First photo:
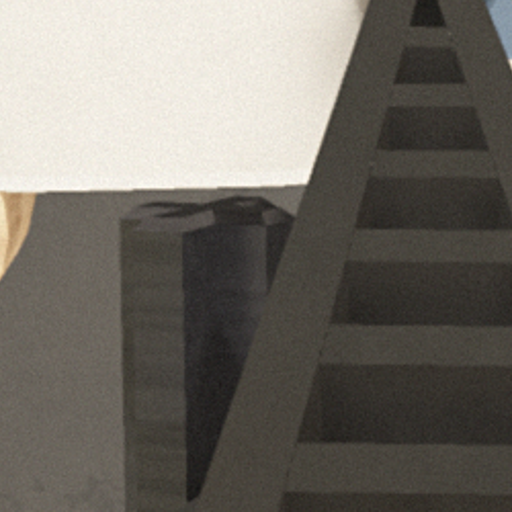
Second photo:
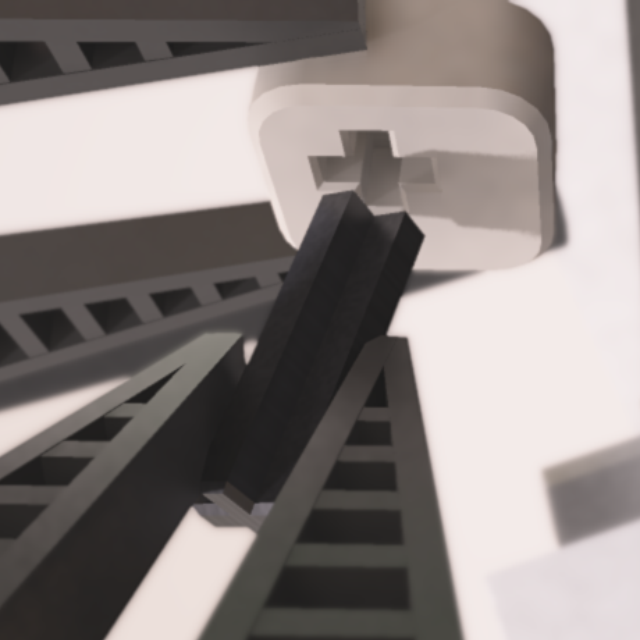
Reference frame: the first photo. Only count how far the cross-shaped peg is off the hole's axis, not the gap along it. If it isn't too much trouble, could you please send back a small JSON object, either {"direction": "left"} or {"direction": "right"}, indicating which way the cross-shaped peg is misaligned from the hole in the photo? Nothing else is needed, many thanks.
{"direction": "left"}
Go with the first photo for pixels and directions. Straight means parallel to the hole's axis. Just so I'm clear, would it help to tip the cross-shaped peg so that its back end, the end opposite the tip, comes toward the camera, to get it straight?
No
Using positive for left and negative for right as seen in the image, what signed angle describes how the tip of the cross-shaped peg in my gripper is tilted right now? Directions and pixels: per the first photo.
-1.7°
